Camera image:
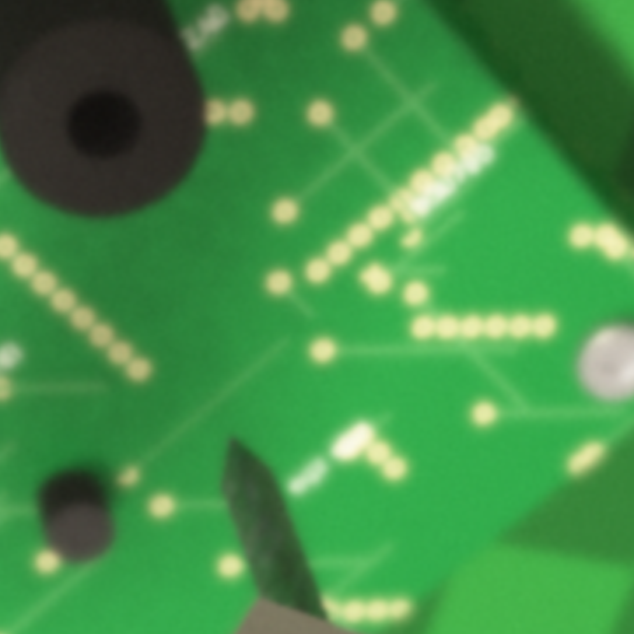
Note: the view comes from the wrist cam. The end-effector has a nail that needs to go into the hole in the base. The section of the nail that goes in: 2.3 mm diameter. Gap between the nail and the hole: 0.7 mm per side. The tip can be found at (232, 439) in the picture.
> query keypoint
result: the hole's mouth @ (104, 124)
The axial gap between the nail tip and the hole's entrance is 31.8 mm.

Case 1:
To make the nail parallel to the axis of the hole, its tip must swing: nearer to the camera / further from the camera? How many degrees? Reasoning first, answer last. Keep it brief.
If it were straight, the nail would be seen about 33° from end-on
It's seen about 33° from end-on
Its back end leans 33 - 33 = 0°
Final answer: 0 degrees

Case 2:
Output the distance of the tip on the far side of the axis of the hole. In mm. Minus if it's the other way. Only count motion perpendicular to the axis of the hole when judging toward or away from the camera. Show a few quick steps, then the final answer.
Tip at (232, 439), hole at (104, 124)
Gap along the axis ≈ 31.8 mm
Pushed straight in, it lands at (111, 106)
Its miss has a component of 14.7 px nearer to the camera
Scale that way ≈ 18.9 px/mm
Offset = 14.7 / 18.9 = 0.8 mm
Final answer: -0.8

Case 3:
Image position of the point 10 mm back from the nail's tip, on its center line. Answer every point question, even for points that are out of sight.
(281, 573)

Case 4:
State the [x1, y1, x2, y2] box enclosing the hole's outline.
[66, 89, 141, 159]

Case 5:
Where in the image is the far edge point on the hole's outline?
(115, 157)

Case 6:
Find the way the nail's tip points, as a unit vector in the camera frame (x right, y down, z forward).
[-0.28, -0.62, 0.74]

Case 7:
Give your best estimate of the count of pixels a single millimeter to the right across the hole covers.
20.3

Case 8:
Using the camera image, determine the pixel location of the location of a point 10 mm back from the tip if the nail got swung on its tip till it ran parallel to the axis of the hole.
(280, 572)

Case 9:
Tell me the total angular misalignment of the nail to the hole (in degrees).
0
